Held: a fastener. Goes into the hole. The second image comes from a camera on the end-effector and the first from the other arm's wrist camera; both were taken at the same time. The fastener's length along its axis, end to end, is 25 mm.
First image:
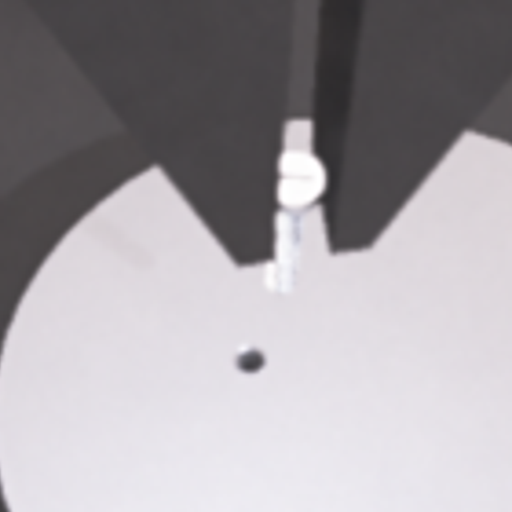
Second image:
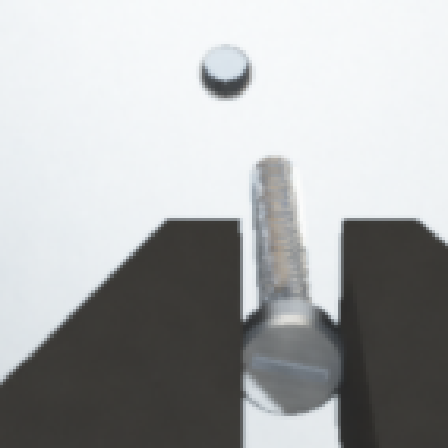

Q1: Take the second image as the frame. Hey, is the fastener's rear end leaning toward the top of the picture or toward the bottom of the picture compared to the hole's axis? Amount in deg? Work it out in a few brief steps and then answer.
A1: Tip at x=274, y=175
20 mm back along its center line: x=286, y=320
If it were straight, that would be at x=283, y=224
The difference has a component of 98.9 px toward the bottom of the picture
At about 19.0 px/mm, that's 98.9 / 19.0 = 5.2 mm
Its rear end leans asin(5.2 / 20) = 15° that way, so its tip points toward the top of the picture
Answer: down, 15°

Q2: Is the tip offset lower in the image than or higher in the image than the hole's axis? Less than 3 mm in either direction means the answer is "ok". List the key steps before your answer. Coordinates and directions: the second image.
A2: Tip at x=274, y=175, hole at x=225, y=73
Gap along the axis ≈ 20.5 mm
Pushed straight in, it lands at x=267, y=139
Its miss has a component of 66.3 px toward the bottom of the picture
Scale that way ≈ 14.06 px/mm
Offset = 66.3 / 14.06 = 4.7 mm
Answer: lower

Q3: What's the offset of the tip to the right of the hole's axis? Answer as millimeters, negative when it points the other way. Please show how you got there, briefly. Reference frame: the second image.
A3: Tip at x=274, y=175, hole at x=225, y=73
Gap along the axis ≈ 20.5 mm
Pushed straight in, it lands at x=267, y=139
Its miss has a component of 41.9 px to the right
Scale that way ≈ 13.99 px/mm
Offset = 41.9 / 13.99 = 3.0 mm
Answer: 3.0

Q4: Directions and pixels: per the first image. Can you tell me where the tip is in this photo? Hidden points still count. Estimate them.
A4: x=281, y=281

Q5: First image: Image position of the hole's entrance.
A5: x=249, y=359

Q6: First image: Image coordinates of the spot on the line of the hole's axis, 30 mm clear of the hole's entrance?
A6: x=244, y=192

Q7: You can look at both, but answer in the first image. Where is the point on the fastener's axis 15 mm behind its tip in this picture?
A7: x=288, y=223

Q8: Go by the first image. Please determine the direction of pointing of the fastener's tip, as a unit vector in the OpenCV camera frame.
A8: [-0.02, 0.28, 0.96]

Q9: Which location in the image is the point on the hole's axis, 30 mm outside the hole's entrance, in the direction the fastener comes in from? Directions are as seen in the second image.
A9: x=225, y=112

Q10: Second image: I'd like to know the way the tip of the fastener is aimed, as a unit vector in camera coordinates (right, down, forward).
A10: [-0.01, -0.47, 0.88]

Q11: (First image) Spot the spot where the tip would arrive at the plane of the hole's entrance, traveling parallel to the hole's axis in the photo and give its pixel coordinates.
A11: x=282, y=389
